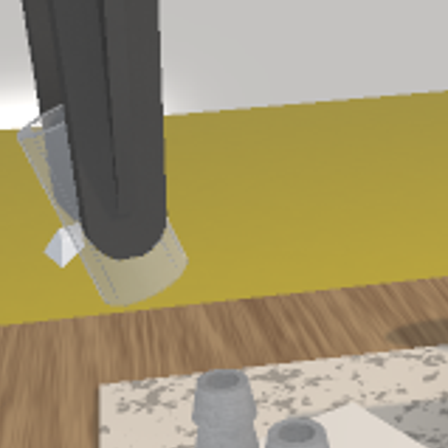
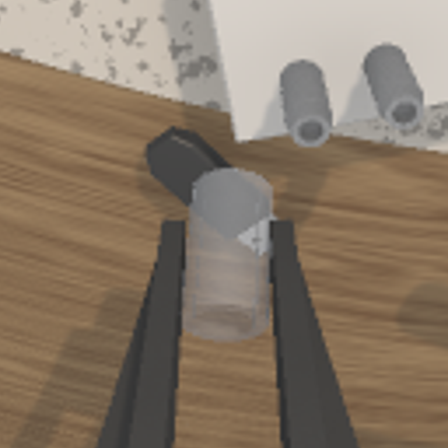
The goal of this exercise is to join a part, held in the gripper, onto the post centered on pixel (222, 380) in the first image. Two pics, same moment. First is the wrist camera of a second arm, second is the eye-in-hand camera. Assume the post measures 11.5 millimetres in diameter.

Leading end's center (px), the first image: [145, 279]
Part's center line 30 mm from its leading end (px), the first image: [72, 135]
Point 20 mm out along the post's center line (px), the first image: [214, 272]
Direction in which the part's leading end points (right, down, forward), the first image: [0.39, 0.86, 0.34]
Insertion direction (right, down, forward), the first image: [0.06, 0.96, 0.28]
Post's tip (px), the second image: [311, 131]
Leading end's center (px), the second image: [232, 190]
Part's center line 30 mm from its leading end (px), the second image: [225, 306]
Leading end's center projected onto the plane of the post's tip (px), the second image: [232, 157]
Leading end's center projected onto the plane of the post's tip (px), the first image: [151, 349]
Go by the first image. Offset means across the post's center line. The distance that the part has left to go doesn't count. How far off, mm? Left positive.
12.1 mm
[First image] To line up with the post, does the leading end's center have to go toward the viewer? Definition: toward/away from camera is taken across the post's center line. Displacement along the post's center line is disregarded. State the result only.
Yes
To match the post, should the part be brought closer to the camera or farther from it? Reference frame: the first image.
Closer
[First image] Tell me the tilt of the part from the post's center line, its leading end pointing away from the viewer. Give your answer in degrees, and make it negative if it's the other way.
3
